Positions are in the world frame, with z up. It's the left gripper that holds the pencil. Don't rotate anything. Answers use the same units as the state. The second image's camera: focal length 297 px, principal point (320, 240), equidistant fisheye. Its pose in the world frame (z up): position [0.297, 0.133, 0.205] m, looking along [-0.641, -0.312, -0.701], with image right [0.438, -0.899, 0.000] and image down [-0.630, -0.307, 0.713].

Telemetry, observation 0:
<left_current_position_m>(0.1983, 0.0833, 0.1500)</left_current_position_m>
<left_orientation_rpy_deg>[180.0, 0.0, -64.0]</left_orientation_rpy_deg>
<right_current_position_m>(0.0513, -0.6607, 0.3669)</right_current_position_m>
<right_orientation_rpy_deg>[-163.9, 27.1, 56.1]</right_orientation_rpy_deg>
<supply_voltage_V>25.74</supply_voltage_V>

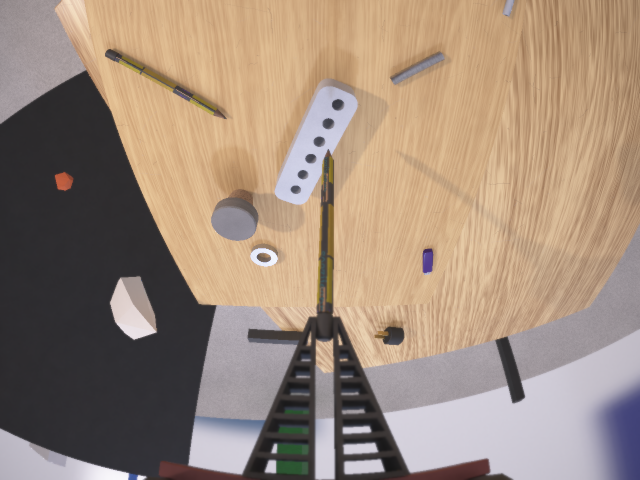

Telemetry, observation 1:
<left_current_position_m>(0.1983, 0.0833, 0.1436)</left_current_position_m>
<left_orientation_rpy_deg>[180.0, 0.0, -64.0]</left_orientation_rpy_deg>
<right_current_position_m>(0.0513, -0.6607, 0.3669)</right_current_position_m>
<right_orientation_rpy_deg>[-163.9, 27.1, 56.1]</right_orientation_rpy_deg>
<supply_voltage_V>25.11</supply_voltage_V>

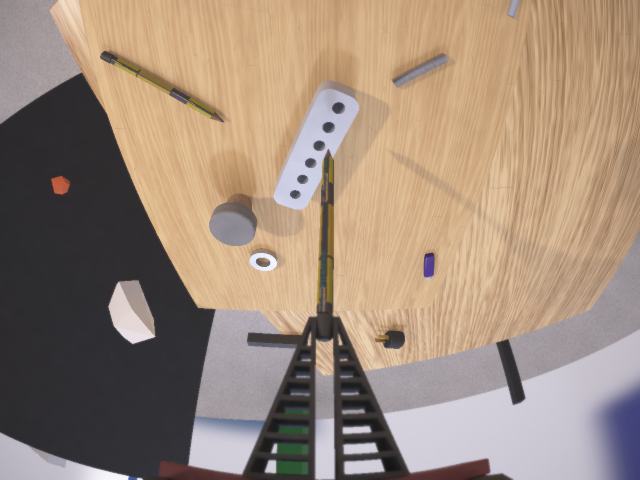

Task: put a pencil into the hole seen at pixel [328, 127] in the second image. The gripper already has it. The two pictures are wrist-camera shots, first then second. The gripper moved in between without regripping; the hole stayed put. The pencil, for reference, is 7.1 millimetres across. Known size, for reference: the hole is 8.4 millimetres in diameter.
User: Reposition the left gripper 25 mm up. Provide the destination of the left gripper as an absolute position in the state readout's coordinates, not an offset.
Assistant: (0.1983, 0.0833, 0.1686)

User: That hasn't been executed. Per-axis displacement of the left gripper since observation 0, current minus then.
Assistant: (0.0000, 0.0000, -0.0064)
